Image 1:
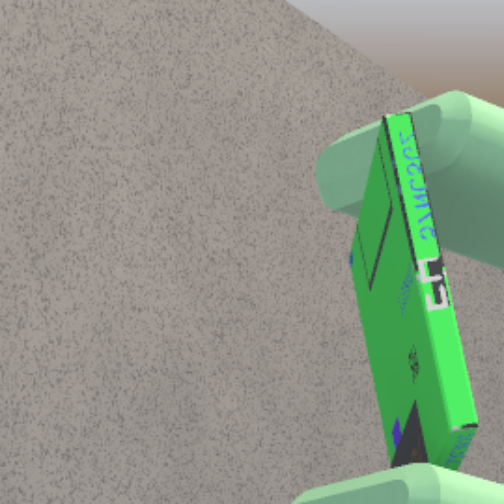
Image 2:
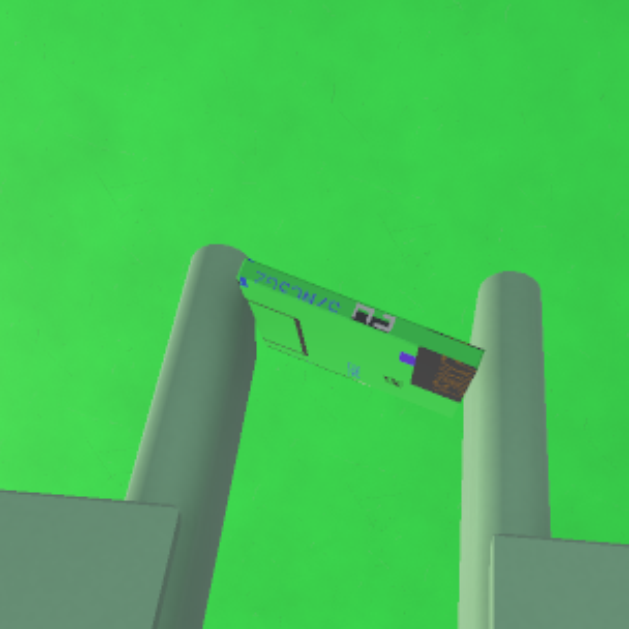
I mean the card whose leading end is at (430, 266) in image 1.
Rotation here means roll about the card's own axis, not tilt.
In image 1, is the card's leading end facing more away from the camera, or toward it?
Toward
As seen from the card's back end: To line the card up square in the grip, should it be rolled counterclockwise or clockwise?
Counterclockwise
